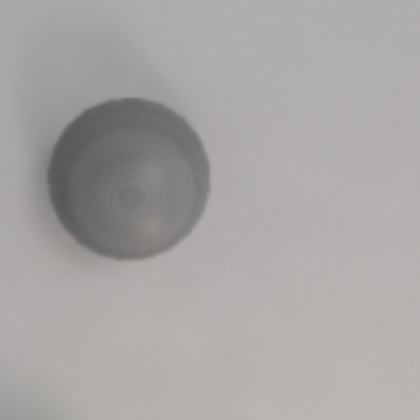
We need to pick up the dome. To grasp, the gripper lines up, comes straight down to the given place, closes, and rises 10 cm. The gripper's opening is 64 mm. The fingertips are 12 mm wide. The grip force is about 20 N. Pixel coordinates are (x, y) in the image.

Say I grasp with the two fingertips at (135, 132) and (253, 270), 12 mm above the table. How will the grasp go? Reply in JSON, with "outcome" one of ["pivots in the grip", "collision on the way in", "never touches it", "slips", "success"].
{"outcome": "collision on the way in"}
